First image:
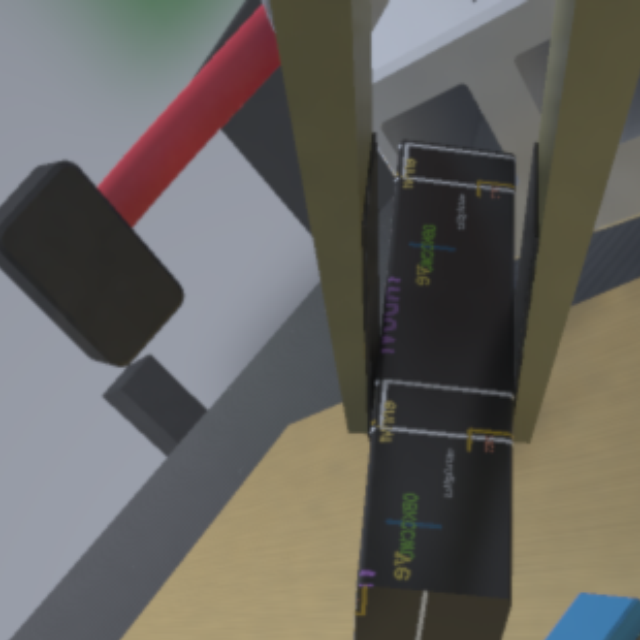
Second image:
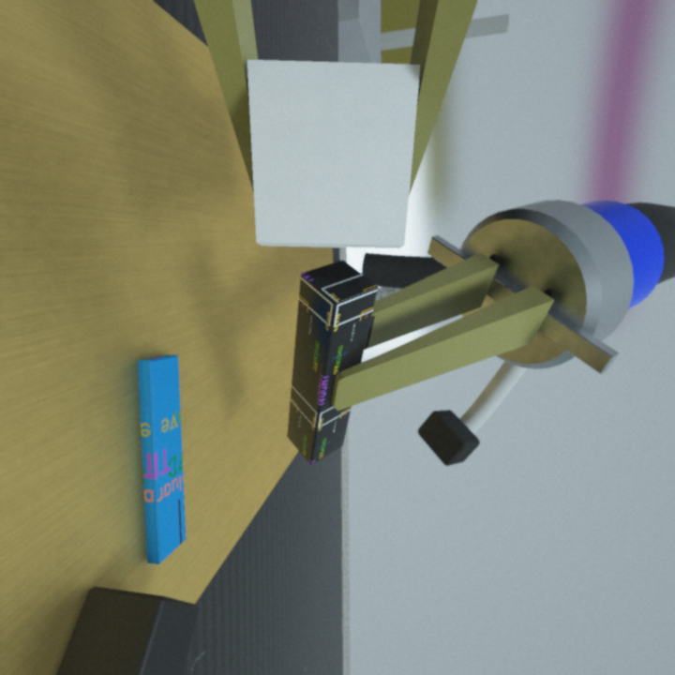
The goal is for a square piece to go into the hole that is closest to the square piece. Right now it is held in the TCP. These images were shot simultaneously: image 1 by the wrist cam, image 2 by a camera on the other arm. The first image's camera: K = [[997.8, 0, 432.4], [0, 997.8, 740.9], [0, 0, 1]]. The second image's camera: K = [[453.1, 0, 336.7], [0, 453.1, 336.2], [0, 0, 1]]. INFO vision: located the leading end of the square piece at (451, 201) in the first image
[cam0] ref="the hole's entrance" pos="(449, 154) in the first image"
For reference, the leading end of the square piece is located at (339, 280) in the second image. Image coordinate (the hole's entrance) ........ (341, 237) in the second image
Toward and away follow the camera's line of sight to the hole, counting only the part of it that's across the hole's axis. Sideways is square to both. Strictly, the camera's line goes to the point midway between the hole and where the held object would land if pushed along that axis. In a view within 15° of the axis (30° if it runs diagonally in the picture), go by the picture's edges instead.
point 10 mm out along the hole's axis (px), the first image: (431, 192)
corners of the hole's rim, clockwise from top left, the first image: (377, 124), (465, 81), (521, 183), (436, 217)
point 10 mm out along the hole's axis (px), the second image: (340, 270)
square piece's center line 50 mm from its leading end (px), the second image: (323, 385)
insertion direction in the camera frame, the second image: [0.02, -0.91, -0.42]
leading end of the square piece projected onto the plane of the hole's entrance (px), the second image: (340, 233)
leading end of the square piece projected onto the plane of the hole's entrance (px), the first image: (479, 142)
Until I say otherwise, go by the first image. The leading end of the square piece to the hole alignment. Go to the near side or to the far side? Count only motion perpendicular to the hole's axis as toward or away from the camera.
far side
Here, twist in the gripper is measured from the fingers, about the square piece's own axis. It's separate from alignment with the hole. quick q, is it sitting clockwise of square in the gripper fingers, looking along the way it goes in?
yes
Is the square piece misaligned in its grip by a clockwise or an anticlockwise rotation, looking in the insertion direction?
Clockwise
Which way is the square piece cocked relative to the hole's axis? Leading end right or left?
left
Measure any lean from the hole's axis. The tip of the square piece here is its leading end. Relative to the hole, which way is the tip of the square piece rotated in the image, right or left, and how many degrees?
Left, 13 degrees
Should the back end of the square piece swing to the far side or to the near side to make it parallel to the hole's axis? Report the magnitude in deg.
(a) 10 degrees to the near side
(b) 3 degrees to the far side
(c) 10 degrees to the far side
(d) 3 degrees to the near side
c
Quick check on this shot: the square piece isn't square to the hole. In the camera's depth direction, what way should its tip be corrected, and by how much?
Toward the camera, 10°
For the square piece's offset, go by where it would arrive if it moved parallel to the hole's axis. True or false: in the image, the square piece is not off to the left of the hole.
True
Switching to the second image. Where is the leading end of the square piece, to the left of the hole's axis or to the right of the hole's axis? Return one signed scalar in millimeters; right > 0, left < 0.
-0.3
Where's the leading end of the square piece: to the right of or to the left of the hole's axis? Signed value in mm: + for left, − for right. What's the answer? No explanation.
+0.3
